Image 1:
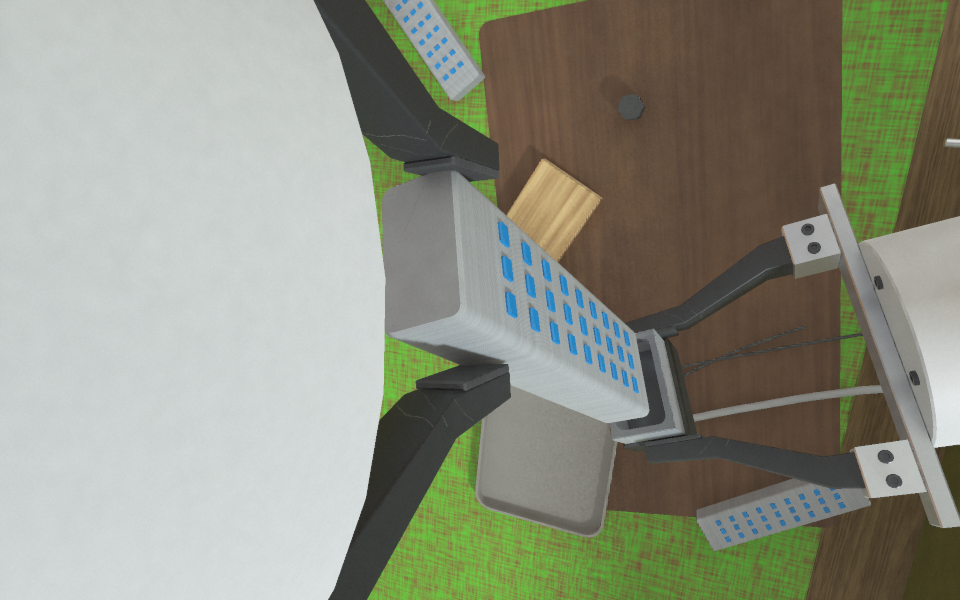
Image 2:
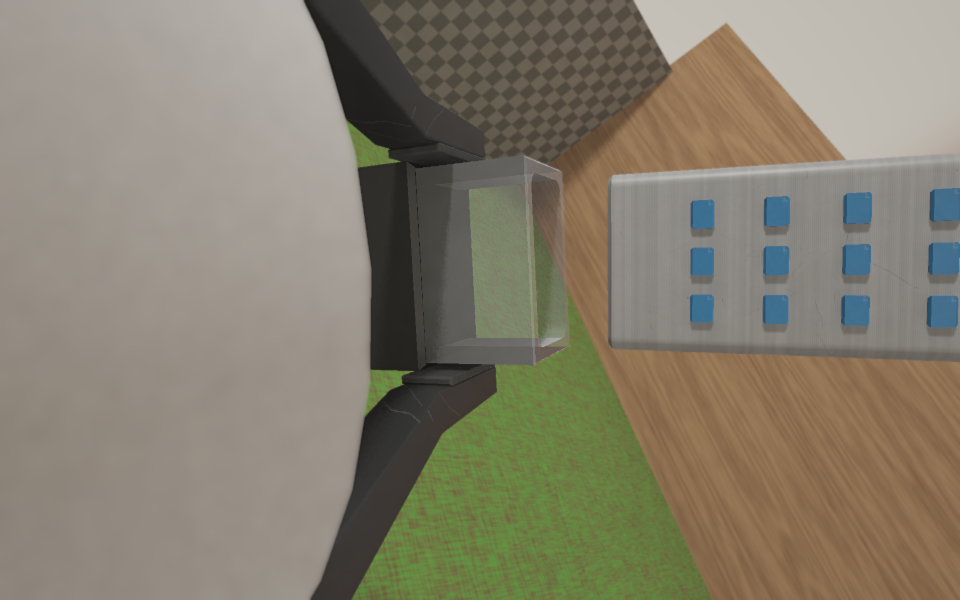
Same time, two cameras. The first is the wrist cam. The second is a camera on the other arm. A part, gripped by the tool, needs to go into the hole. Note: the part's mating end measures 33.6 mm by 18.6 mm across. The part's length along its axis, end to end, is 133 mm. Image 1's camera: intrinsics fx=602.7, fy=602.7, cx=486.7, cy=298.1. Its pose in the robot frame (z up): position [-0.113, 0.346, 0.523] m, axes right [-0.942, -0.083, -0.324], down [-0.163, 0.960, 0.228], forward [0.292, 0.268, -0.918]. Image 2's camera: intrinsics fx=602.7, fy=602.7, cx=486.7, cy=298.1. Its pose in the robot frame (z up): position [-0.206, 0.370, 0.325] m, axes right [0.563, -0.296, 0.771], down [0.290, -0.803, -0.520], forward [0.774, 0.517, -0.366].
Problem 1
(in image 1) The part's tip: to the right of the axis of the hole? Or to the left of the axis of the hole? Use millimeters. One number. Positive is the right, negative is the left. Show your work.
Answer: Tip at [618, 376], hole at [632, 383]
Gap along the axis ≈ 13.0 mm
Pushed straight in, it lands at [626, 381]
Its miss has a component of 5.9 px to the left
Scale that way ≈ 2.53 px/mm
Offset = 5.9 / 2.53 = 2.3 mm
Answer: -2.3
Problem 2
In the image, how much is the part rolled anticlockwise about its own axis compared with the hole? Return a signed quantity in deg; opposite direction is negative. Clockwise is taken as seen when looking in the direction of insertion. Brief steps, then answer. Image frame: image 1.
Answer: Across its tip, its midline runs from [611, 336] to [625, 418]
Matched to the hole, that would run from [611, 336] to [626, 418]
So it's rolled about 1° clockwise
Answer: -1
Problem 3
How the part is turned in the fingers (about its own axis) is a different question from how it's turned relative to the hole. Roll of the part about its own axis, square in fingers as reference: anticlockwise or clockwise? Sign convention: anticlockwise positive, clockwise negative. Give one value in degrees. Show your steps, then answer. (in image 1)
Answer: Across its tip, its midline runs from [611, 336] to [625, 418]
Square in the fingers, that would run from [621, 335] to [615, 418]
So it's rolled about 14° anticlockwise
Answer: 14
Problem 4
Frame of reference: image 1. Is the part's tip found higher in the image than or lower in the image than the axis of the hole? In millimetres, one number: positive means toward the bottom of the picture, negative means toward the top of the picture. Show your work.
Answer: Tip at [618, 376], hole at [632, 383]
Gap along the axis ≈ 13.0 mm
Pushed straight in, it lands at [626, 381]
Its miss has a component of 2.3 px toward the top of the picture
Scale that way ≈ 2.52 px/mm
Offset = 2.3 / 2.52 = 0.9 mm
Answer: -0.9
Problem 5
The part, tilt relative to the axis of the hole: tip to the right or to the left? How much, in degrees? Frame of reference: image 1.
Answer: right, 3°
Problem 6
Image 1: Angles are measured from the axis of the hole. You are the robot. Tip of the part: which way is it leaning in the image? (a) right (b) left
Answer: a
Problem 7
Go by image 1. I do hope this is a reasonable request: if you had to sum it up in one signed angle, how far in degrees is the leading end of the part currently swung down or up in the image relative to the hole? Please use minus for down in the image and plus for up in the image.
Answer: -2°
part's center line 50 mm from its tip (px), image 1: [571, 345]
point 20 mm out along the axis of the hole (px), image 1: [620, 374]
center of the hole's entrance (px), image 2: [550, 260]
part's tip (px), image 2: [614, 262]
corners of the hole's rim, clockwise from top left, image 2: [530, 171], [559, 181], [566, 336], [538, 349]
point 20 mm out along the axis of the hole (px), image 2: [647, 255]
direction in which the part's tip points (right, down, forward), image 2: [-0.94, -0.01, 0.35]
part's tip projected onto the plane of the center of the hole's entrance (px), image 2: [553, 265]
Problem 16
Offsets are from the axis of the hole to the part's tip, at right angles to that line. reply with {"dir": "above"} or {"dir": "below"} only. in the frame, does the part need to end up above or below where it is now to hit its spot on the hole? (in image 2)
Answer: {"dir": "above"}
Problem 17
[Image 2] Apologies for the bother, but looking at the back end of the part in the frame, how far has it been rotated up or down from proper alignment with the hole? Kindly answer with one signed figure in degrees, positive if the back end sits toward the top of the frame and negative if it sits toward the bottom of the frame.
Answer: -2°
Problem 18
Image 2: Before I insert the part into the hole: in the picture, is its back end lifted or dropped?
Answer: Dropped
